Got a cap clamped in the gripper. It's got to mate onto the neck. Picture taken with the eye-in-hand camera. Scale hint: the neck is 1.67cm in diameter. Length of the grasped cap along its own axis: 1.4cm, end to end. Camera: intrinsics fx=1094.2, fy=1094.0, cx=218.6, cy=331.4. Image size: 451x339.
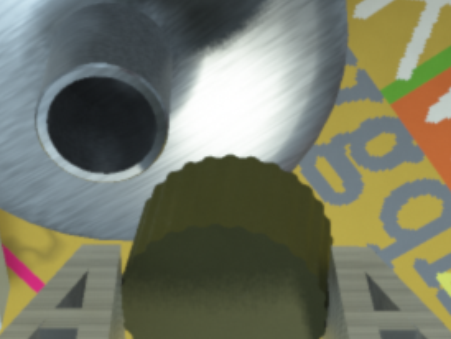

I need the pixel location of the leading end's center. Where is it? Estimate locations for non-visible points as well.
[235, 238]

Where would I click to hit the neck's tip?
[101, 126]

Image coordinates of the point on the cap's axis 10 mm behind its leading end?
[226, 289]

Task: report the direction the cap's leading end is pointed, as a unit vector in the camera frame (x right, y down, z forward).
[0.12, -0.64, 0.76]

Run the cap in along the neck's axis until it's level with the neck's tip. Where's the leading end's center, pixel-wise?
[233, 181]

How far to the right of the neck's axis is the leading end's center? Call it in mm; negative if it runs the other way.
16.9

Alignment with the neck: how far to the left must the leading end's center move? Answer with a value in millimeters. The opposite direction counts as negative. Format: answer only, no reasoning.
16.9

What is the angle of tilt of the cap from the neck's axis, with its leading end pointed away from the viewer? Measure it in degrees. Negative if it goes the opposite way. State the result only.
-0.7

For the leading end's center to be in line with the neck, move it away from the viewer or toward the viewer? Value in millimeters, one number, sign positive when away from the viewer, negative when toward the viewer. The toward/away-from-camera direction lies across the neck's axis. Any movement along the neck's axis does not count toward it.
-6.7

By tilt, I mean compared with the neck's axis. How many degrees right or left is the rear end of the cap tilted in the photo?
7.2° left.

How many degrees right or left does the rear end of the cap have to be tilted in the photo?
7.2° right.
